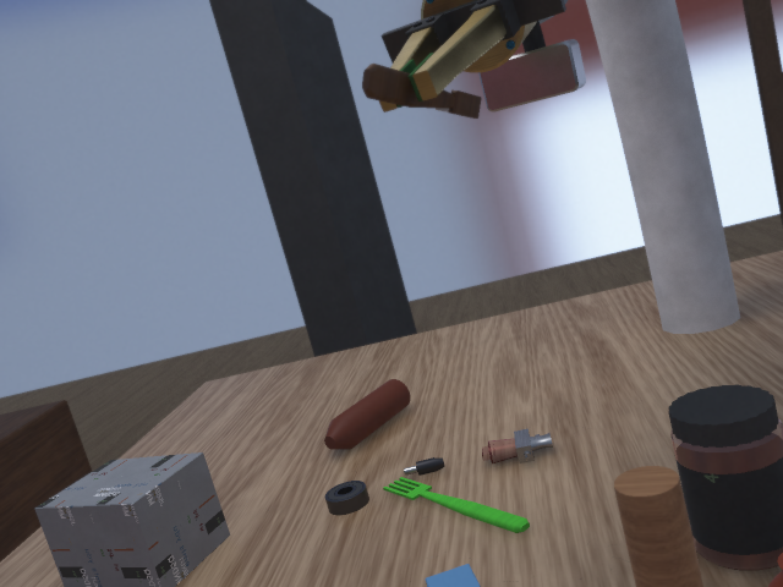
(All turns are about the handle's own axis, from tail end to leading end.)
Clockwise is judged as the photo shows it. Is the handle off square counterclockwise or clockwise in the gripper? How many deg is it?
Clockwise, 20 degrees
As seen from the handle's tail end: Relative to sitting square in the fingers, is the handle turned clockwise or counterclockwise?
Counterclockwise
